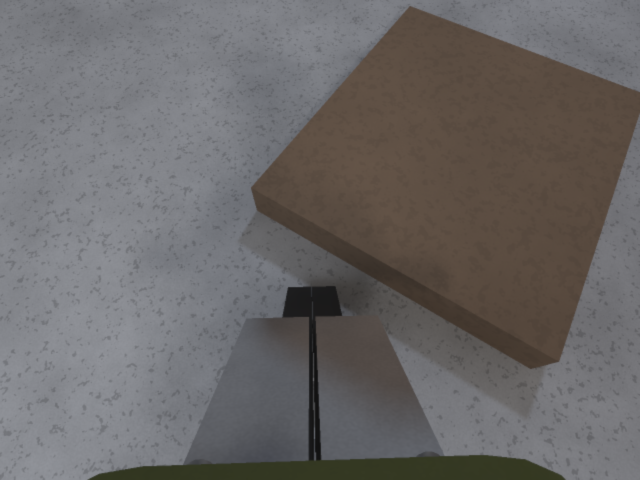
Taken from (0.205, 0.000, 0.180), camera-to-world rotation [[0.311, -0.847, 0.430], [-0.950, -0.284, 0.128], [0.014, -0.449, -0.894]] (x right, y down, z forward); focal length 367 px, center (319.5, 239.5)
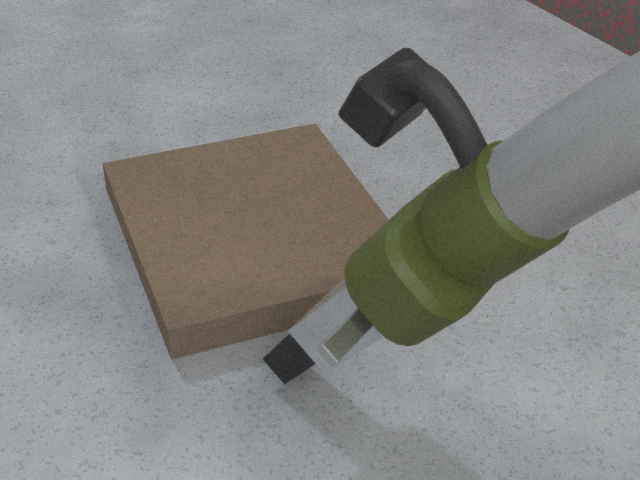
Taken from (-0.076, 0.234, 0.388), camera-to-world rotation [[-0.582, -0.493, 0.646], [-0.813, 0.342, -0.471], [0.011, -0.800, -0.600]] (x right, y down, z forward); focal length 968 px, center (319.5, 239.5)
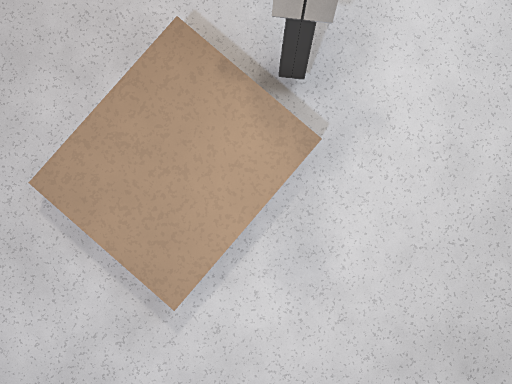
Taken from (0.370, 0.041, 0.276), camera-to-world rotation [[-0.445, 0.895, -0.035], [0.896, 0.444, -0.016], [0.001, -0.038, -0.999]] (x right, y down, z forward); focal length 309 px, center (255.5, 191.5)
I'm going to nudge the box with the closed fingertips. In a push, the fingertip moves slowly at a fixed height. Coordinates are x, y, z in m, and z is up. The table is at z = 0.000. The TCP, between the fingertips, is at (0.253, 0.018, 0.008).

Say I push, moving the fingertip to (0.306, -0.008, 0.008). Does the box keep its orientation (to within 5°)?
Yes

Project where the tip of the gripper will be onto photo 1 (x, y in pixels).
(389, 228)
